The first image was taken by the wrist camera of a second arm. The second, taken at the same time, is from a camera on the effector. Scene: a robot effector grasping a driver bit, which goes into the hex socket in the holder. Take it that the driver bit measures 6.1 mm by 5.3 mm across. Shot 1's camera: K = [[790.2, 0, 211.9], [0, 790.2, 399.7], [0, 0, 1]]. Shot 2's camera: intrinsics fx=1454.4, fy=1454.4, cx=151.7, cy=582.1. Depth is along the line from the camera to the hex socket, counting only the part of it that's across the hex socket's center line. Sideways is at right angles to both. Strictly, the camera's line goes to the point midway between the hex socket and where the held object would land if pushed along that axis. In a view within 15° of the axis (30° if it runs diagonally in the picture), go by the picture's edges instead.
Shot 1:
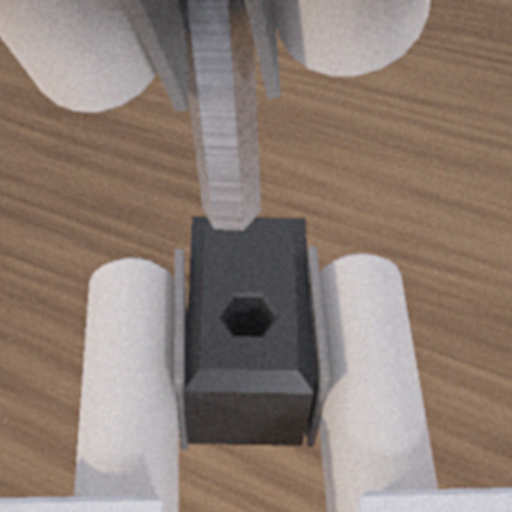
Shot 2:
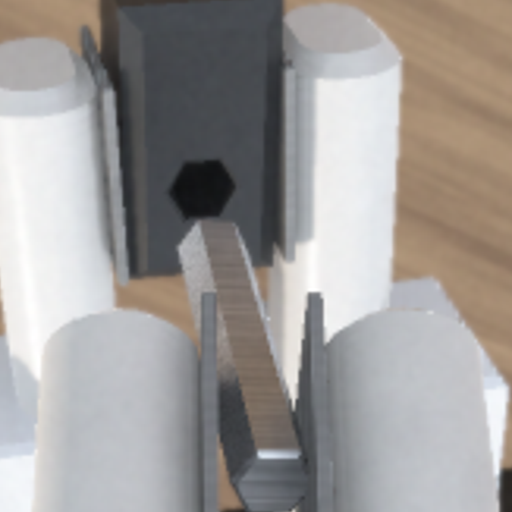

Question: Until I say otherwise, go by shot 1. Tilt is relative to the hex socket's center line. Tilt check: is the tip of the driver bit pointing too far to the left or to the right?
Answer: right
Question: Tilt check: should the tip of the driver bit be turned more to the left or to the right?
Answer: left
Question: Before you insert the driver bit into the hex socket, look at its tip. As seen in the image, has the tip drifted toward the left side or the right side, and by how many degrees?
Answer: The right side, 4 degrees
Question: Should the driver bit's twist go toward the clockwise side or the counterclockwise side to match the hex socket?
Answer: counterclockwise
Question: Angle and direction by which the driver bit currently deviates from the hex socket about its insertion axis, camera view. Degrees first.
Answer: 6° clockwise
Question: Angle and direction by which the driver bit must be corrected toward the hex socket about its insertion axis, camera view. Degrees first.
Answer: 6° counterclockwise
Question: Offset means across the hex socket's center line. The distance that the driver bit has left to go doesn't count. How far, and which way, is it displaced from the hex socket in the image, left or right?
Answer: 2.2 mm left
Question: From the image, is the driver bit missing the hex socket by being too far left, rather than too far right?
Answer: Yes
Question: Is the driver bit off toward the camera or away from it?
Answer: away
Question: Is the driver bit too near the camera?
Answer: No
